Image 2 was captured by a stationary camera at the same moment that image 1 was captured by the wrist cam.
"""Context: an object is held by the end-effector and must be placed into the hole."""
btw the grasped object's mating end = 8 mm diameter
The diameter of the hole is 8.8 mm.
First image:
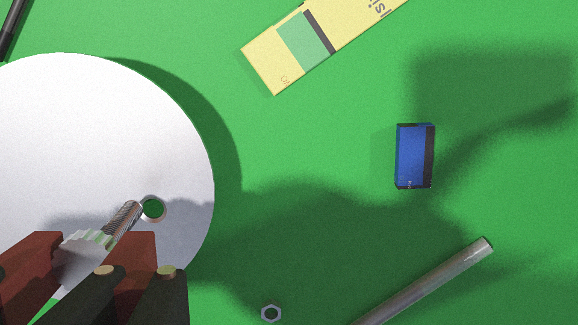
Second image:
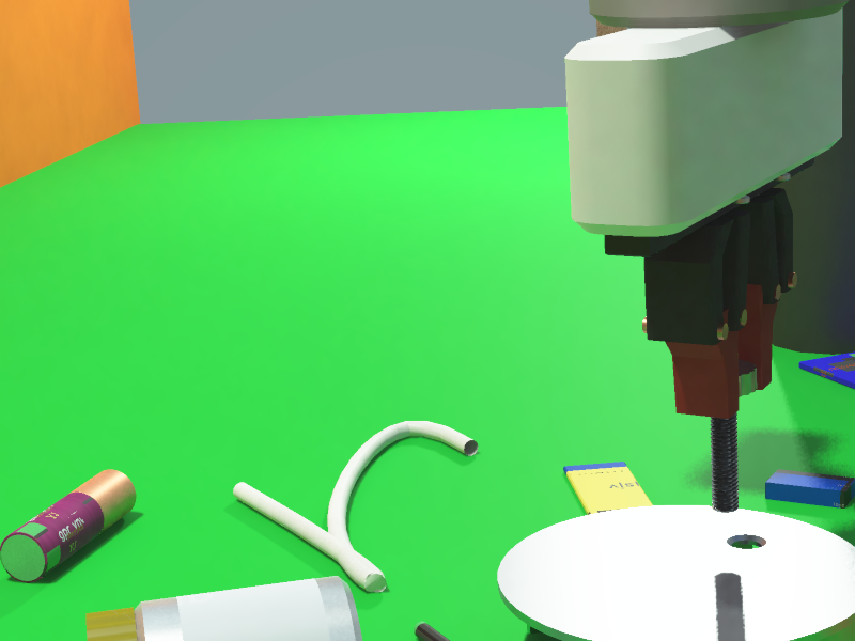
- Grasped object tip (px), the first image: (133, 209)
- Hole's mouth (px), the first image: (152, 210)
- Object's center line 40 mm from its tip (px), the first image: (88, 262)
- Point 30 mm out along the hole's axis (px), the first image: (128, 244)
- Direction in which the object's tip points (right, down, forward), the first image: [0.00, -0.29, 0.96]
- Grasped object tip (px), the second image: (725, 508)
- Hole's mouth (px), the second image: (746, 541)
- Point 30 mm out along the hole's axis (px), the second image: (745, 445)
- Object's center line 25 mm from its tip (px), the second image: (723, 427)
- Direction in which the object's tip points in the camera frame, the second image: [0.06, 0.97, 0.25]
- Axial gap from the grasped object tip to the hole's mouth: 11.1 mm
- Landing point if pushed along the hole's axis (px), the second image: (725, 543)
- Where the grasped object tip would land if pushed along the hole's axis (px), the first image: (141, 198)

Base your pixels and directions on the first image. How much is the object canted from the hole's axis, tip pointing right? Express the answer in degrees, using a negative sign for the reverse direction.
+1.2

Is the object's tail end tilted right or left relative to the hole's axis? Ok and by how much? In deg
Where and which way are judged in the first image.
Left, 1.2°

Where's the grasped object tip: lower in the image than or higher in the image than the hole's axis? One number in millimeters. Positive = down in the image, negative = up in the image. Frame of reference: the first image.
-5.1

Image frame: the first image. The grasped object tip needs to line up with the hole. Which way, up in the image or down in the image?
Down
